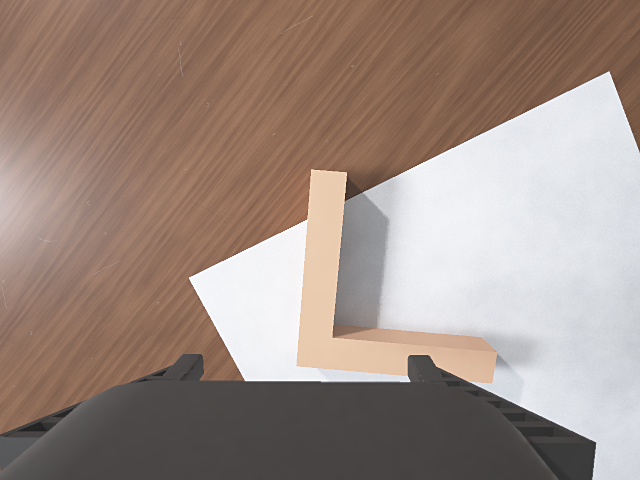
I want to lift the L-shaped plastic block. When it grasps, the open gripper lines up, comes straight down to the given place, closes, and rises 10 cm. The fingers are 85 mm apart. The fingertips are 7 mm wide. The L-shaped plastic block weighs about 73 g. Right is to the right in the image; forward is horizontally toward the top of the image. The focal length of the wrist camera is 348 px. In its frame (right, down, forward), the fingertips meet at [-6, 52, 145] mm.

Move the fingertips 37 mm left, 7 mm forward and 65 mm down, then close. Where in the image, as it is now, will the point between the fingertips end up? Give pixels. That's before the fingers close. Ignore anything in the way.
[250, 300]

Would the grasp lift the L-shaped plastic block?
No.

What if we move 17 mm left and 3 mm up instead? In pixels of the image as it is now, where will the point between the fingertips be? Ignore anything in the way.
[263, 368]

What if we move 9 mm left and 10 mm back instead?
[282, 386]

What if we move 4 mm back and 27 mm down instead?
[308, 345]

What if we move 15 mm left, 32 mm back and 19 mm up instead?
[262, 469]
